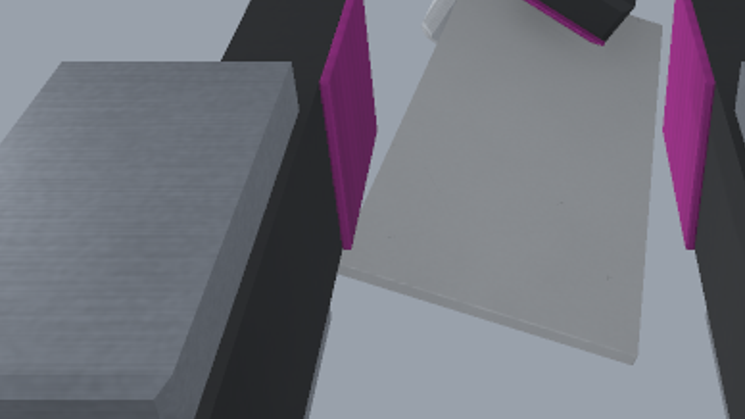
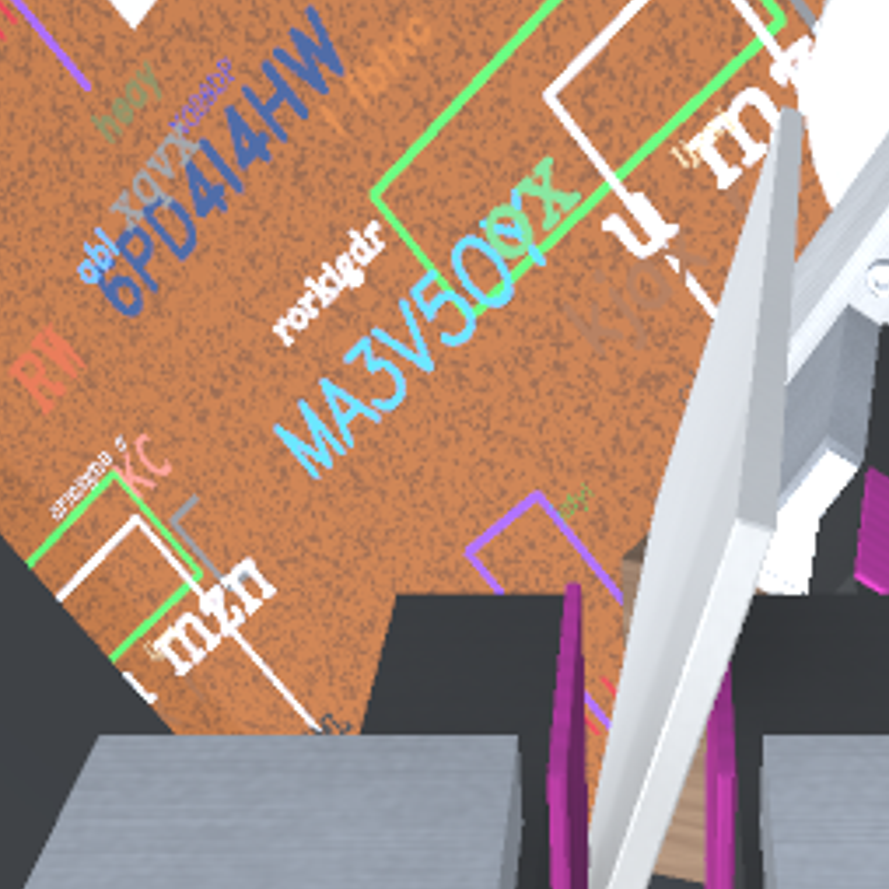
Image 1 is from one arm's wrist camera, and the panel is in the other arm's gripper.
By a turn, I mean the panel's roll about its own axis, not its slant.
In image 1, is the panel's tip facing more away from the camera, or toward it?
Toward
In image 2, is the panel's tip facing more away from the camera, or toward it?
Away
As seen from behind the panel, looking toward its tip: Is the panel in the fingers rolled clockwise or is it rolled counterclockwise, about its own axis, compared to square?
Clockwise
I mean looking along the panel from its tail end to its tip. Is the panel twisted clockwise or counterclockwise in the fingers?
Clockwise
